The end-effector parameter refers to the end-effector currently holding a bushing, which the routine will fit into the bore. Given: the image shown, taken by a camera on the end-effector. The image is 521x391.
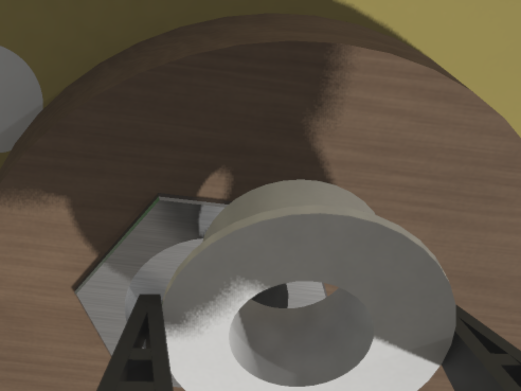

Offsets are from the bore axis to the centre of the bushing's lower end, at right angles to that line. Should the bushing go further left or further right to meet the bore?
left

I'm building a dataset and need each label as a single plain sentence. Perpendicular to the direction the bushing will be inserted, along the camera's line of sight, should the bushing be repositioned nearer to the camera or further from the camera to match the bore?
It should be repositioned further from the camera.

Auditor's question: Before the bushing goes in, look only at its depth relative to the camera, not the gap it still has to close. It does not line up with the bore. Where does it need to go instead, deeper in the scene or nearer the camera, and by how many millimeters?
Deeper in the scene, 12.4 mm

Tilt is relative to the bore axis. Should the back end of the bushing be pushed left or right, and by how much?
Right, 7°

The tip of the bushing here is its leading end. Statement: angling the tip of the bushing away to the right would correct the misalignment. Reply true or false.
false

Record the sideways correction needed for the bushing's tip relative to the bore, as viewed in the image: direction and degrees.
Left, 7°
